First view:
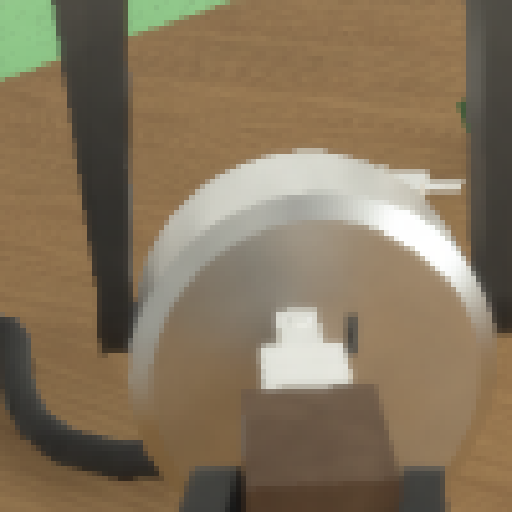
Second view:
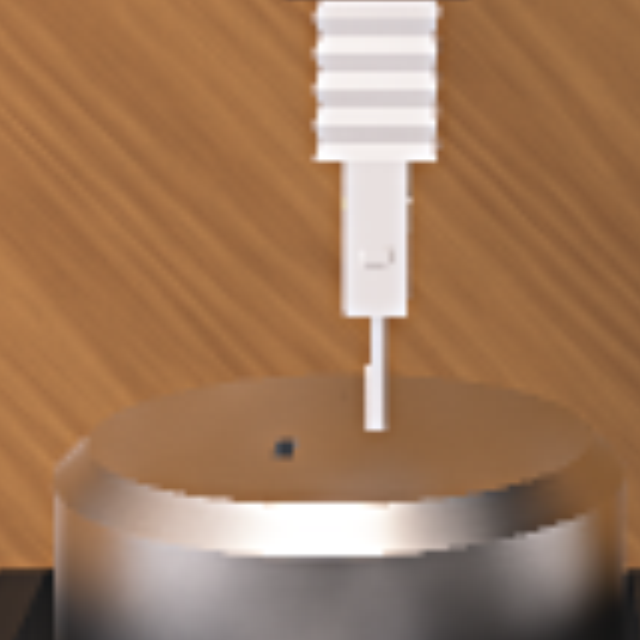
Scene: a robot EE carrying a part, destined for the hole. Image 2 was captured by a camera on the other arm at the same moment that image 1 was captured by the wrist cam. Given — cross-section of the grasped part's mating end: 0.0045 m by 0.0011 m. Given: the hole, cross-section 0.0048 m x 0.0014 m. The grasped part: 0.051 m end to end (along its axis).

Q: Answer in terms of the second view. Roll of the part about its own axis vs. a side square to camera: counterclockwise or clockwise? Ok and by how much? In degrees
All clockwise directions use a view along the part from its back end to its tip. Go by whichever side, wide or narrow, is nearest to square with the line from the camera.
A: Hard to tell from this view: somewhere between 36.0° clockwise and 9.0° counterclockwise. I'd look again from closer, or from another side.

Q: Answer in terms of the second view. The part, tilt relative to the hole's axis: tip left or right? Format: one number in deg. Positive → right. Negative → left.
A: -0.5

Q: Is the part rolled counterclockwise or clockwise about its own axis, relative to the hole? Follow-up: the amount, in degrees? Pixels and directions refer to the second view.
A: Hard to tell from this view: probably between 9.0° clockwise and 23.0° counterclockwise. A closer look or another angle would help.

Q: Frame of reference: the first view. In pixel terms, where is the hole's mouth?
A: [351, 335]

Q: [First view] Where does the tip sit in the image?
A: [292, 343]

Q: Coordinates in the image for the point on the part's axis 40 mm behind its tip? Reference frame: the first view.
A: [315, 501]

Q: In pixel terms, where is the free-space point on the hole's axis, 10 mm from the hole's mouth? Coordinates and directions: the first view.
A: [359, 366]

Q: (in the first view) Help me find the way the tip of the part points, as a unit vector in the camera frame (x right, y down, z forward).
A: [-0.14, -0.16, 0.98]

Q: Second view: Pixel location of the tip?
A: [377, 423]

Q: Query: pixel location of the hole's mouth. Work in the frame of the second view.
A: [284, 449]

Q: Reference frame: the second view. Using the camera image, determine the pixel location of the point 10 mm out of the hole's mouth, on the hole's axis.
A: [283, 311]

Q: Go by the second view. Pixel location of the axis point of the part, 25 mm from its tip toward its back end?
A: [380, 73]

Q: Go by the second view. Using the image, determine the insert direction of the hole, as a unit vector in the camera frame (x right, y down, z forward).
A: [0.00, 1.00, 0.07]

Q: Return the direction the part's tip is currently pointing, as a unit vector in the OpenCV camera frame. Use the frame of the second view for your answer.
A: [-0.01, 1.00, 0.07]

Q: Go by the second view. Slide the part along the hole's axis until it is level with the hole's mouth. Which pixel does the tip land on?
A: [378, 449]

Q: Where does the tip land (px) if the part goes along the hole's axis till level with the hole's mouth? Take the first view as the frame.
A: [291, 337]

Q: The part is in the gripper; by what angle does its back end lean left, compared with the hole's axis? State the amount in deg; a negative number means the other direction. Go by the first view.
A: +0.5
